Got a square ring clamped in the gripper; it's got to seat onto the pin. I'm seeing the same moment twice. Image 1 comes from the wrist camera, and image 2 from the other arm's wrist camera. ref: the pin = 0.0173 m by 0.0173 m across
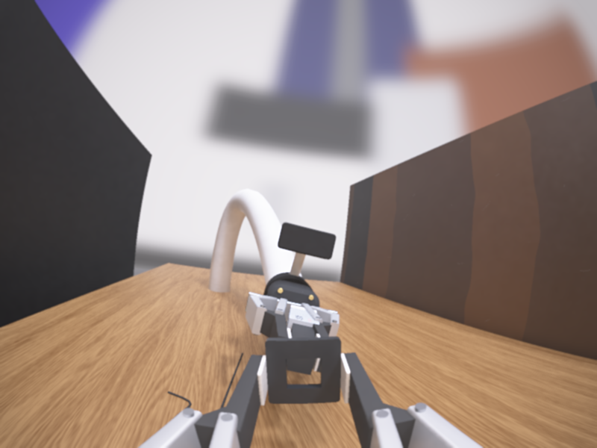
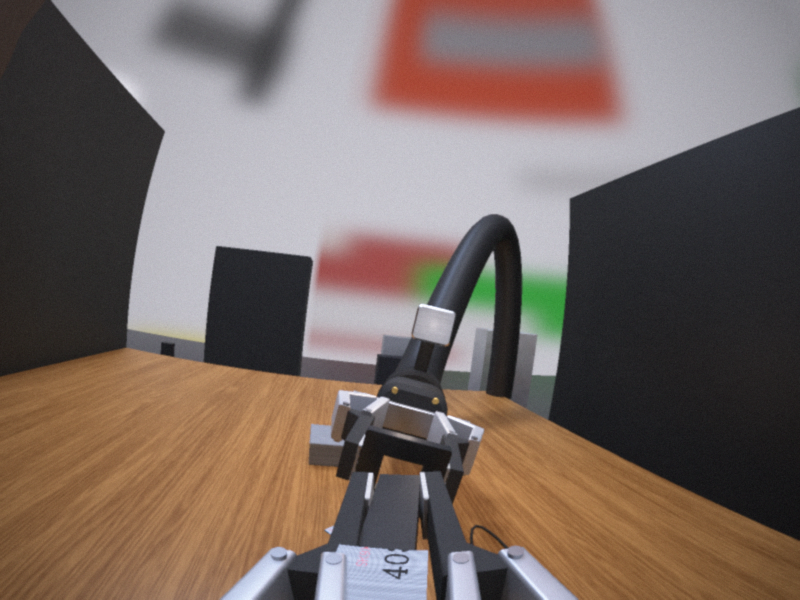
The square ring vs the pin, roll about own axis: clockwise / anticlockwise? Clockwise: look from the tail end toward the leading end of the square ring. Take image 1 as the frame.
anticlockwise
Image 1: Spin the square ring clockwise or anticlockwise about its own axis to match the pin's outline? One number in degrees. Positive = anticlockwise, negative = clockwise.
-15
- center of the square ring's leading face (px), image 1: (303, 370)
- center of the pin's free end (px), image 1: (300, 360)
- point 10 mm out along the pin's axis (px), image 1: (300, 367)
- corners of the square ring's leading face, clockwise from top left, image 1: (266, 337), (339, 335), (338, 397), (269, 399)
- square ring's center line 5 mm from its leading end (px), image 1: (303, 373)
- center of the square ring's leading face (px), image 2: (398, 477)
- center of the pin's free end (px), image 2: (400, 491)
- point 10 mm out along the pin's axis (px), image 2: (402, 480)
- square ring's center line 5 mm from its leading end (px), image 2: (399, 473)
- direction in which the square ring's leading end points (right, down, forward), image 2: [-0.09, -0.01, -1.00]
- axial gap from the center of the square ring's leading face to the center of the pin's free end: 13.1 mm
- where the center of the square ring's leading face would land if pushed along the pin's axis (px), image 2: (395, 491)
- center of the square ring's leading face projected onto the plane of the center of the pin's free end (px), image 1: (303, 361)
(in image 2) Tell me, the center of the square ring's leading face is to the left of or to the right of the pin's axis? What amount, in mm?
left, 1.9 mm
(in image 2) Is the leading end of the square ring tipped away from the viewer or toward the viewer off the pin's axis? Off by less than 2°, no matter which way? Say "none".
none
